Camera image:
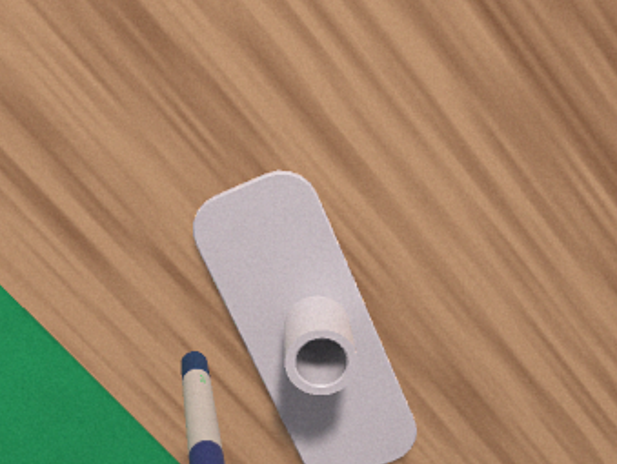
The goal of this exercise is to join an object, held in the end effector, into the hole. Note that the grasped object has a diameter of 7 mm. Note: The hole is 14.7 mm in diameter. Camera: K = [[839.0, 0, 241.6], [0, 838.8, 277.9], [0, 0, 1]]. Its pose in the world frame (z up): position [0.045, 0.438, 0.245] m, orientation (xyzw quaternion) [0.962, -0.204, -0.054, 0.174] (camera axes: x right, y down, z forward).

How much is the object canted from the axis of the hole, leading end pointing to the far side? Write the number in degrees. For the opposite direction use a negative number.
+6
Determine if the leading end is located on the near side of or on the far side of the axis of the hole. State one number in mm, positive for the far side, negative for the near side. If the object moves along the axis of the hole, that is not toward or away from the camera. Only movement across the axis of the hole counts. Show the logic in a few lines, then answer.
Leading end at x=193, y=362, hole at x=321, y=363
Gap along the axis ≈ 20.2 mm
Pushed straight in, it lands at x=200, y=330
Its miss has a component of 29.0 px to the near side
Scale that way ≈ 3.17 px/mm
Offset = 29.0 / 3.17 = 9.1 mm
Final answer: -9.1
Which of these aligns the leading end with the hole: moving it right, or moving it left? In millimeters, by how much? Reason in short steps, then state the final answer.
Leading end at x=193, y=362, hole at x=321, y=363
Gap along the axis ≈ 20.2 mm
Pushed straight in, it lands at x=200, y=330
Its miss has a component of 122.0 px left
Scale that way ≈ 3.51 px/mm
Offset = 122.0 / 3.51 = 34.8 mm
Final answer: Right, 34.8 mm
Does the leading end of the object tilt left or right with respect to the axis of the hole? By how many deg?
Left, 8 deg
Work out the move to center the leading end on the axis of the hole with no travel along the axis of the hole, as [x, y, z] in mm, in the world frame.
[27.6, -23.1, 0.0]
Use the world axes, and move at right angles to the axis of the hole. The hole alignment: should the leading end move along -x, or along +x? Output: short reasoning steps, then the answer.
Move right ≈ 34.8 mm, along [0.90, -0.43, 0.00]
Move to the far side ≈ 9.1 mm, along [-0.43, -0.90, 0.00]
x: 34.8 × 0.9 + 9.1 × -0.43 = 27.4 mm
Final answer: +x
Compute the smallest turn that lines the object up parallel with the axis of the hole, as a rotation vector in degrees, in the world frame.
[2, -9, 0]
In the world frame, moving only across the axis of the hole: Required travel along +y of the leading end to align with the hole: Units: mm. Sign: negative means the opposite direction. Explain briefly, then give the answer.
Move right ≈ 34.8 mm, along [0.90, -0.43, 0.00]
Move to the far side ≈ 9.1 mm, along [-0.43, -0.90, 0.00]
y: 34.8 × -0.43 + 9.1 × -0.9 = -23.2 mm
Final answer: -23.2
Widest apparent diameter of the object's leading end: 19 px
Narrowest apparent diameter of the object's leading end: 18 px
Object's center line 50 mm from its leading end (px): x=205, y=450
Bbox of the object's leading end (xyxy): [184, 353, 203, 371]
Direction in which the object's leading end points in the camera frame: [-0.10, -0.26, 0.96]
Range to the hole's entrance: 24.3 cm
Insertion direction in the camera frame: [0.03, -0.36, 0.93]
